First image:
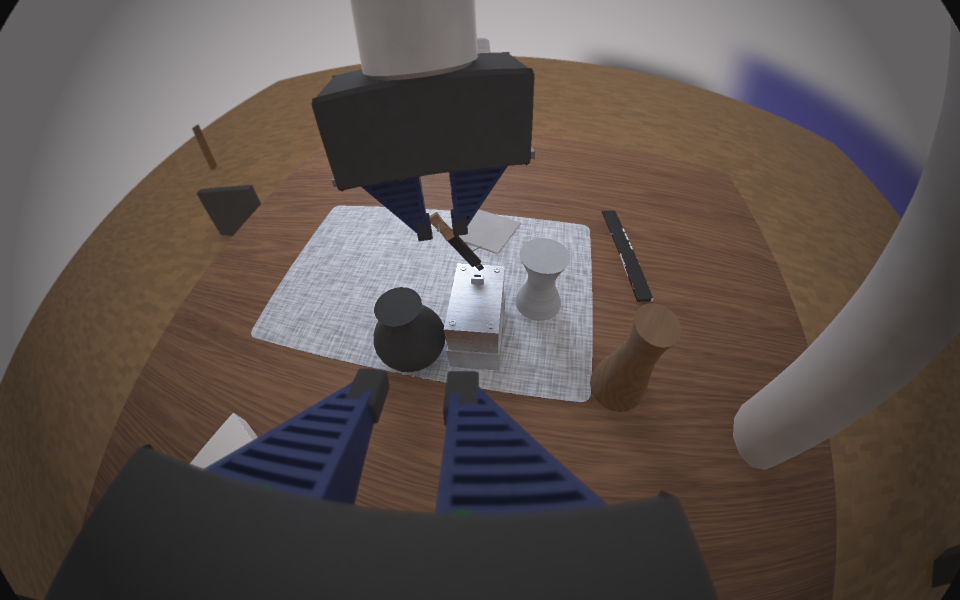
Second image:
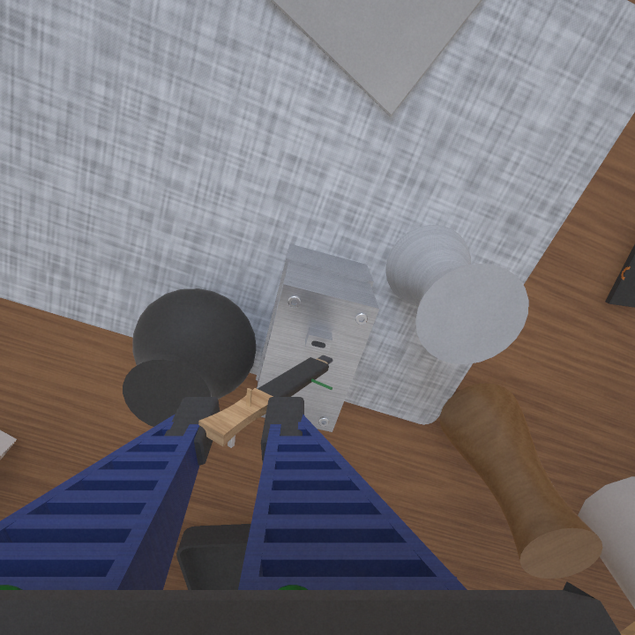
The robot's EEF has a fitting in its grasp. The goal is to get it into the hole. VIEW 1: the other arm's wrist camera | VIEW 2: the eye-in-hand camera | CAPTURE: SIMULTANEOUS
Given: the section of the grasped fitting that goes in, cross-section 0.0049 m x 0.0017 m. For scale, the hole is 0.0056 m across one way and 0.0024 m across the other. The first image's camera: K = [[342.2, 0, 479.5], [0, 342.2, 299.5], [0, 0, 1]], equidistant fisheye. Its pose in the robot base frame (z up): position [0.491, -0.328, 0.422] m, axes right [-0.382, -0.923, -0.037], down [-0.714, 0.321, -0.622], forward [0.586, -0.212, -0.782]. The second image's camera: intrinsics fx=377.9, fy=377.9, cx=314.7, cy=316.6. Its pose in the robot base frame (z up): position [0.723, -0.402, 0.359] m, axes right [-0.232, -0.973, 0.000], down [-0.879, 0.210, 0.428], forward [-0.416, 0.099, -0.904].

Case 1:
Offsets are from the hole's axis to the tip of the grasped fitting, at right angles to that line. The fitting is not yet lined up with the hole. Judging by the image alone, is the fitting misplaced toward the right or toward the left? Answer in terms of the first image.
Toward the right

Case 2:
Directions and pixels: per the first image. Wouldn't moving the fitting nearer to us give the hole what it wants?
No

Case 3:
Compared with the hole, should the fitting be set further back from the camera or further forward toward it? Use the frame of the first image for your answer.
Further back

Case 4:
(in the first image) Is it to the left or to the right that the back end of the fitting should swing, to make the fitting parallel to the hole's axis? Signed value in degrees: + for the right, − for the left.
32

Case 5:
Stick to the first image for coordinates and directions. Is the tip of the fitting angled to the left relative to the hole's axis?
No

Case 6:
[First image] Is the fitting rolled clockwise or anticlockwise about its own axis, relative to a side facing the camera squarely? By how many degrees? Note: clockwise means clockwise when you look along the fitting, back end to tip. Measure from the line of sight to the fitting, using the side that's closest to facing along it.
Hard to tell from this view: somewhere between 37 degrees clockwise and 11 degrees anticlockwise. I'd look again from closer, or from another side.

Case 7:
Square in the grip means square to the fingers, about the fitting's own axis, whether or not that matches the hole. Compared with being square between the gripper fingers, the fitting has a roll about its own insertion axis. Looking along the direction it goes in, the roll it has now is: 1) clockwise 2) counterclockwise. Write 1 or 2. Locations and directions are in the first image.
1

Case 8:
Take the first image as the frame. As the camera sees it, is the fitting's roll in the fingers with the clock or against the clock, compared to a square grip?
with the clock
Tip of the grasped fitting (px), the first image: (481, 269)
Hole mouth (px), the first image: (477, 275)
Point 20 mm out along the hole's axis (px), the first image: (476, 256)
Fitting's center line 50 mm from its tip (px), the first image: (438, 222)
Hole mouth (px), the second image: (318, 344)
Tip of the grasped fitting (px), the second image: (327, 358)
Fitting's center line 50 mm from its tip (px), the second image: (230, 421)
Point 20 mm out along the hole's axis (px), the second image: (319, 374)
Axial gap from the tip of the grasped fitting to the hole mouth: 8 mm
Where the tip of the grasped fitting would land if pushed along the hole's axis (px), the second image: (326, 347)
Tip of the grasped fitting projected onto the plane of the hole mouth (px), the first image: (481, 276)
